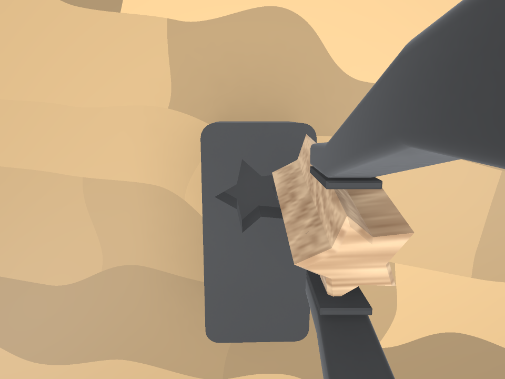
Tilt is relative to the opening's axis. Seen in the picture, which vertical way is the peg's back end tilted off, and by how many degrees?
Down, 21°
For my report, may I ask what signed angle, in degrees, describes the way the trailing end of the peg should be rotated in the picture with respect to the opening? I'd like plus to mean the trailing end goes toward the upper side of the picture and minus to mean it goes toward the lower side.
+21°
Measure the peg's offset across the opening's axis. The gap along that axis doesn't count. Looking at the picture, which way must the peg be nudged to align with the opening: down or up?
Down
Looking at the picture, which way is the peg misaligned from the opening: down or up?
Up
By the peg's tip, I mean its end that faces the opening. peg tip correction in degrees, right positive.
2
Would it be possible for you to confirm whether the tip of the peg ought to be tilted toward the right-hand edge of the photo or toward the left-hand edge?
It ought to be tilted toward the right-hand edge.
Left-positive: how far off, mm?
-21 mm
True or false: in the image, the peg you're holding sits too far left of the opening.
False
